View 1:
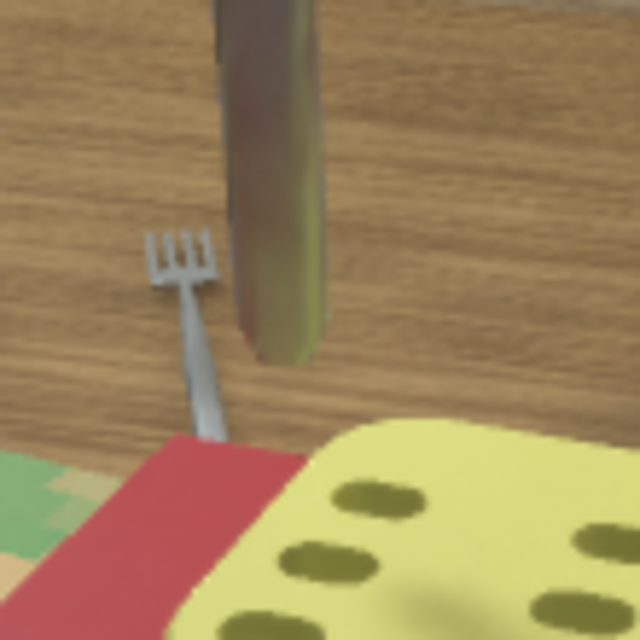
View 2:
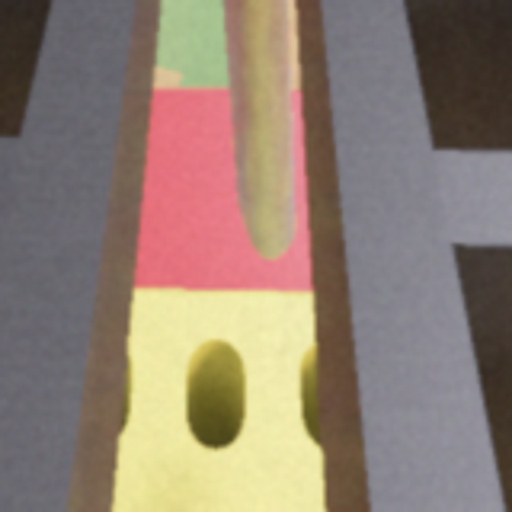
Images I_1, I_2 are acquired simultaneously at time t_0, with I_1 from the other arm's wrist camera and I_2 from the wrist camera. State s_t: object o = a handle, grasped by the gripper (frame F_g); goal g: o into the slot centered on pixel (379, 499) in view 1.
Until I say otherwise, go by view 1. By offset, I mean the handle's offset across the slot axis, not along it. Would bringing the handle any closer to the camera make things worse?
Yes
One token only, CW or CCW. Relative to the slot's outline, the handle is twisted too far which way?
CCW
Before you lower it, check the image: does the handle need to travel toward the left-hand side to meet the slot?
No
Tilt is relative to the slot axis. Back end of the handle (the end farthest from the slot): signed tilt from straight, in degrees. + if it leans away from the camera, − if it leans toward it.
-4.5°
